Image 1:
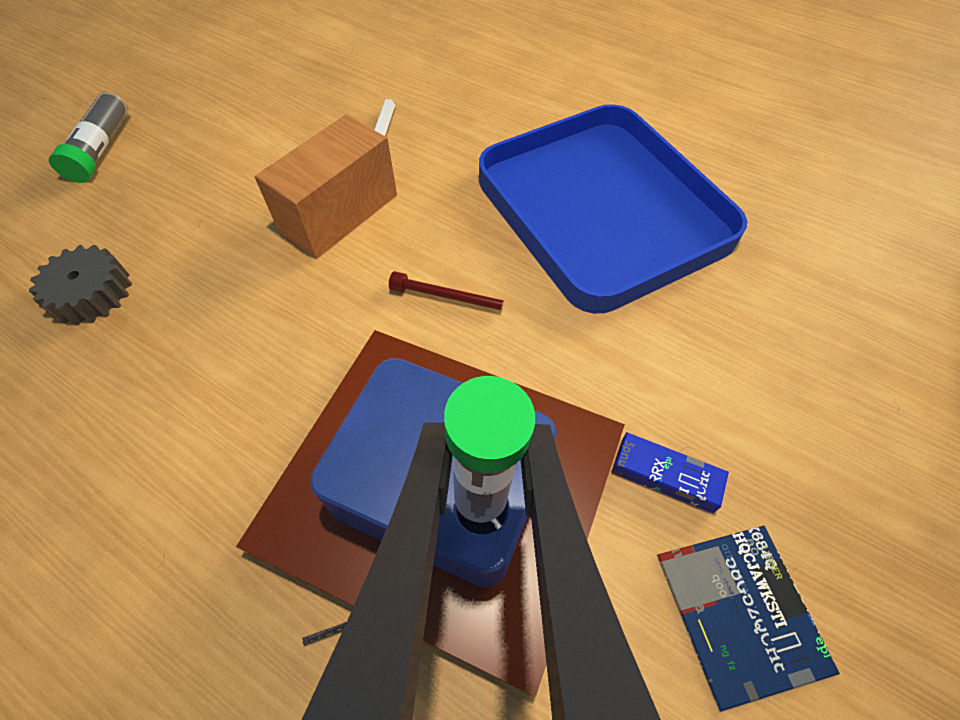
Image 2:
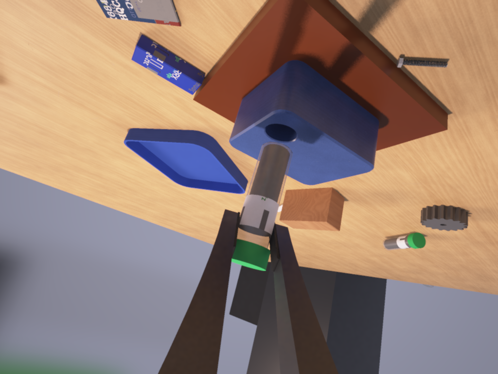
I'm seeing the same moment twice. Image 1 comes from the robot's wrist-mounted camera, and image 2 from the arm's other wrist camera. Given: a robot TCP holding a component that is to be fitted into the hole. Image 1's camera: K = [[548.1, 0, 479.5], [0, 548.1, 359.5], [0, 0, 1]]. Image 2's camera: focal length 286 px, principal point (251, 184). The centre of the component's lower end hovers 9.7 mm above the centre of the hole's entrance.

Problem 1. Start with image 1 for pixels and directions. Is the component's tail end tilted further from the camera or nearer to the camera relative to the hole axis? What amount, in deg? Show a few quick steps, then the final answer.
Tip at (480, 496)
50 mm back along its center line: (486, 440)
If it were straight, that would be at (480, 440)
The difference has a component of 0.5 px nearer to the camera
At about 3.55 px/mm, that's 0.5 / 3.55 = 0.1 mm
Its tail end leans asin(0.1 / 50) = 0° that way
Answer: 0 degrees
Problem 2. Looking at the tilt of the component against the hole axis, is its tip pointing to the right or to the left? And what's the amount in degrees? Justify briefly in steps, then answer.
Tip at (480, 496)
50 mm back along its center line: (486, 440)
If it were straight, that would be at (480, 440)
The difference has a component of 6.5 px to the right
At about 3.8 px/mm, that's 6.5 / 3.8 = 1.7 mm
Its tail end leans asin(1.7 / 50) = 2° that way, so its tip points to the left
Answer: left, 2 degrees
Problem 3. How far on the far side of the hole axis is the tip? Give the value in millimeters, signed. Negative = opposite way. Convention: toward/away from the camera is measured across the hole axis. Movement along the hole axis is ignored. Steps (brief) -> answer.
Image 1: tip at (480, 496), hole at (482, 507)
Image 2: tip at (277, 149), hole at (280, 133)
Let g be the gap along the axis, d the offset away from image 1's camera, and s the offset to the right in image 1
s ≈ -0.5 mm
In image 1 it looks 3.7 mm out along the axis: 0.27 g + 0.96 d = 3.7
In image 2 it looks 9.0 mm out along the axis: 0.86 g + 0.51 d - 0.07 s = 9.0
Solving: g = 9.8 mm, d = 1.1 mm
Answer: 1.1
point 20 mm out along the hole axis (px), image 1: (482, 490)
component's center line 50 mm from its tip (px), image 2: (253, 233)
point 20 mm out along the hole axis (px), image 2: (273, 164)
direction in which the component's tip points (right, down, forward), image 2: [0.28, -0.90, 0.34]
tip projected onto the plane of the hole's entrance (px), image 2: (281, 134)
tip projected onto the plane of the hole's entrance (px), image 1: (480, 504)
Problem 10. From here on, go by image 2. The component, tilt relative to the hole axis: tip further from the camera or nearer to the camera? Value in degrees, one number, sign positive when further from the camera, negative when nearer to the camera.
0
